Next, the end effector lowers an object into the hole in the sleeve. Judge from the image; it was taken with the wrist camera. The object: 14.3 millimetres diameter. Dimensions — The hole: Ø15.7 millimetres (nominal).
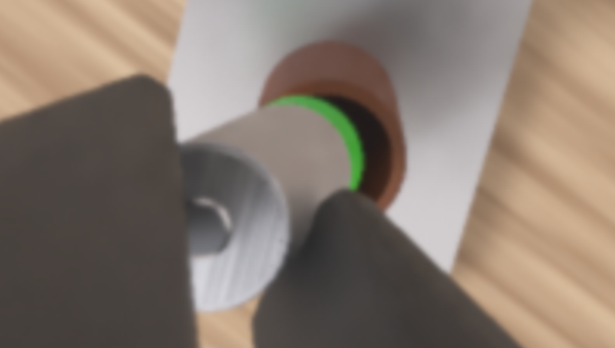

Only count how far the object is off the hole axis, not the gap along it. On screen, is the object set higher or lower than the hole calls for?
higher
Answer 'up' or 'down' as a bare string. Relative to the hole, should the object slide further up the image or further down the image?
down
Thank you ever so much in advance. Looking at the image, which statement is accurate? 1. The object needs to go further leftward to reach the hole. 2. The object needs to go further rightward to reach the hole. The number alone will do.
2
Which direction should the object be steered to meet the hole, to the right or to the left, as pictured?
It should be steered to the right.
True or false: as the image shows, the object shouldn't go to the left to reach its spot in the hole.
True
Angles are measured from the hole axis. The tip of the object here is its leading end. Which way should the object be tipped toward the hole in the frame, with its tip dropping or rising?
rising
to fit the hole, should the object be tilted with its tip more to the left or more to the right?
left
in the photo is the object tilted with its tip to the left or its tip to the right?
right
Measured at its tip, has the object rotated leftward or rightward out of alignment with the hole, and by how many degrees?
Rightward, 8°
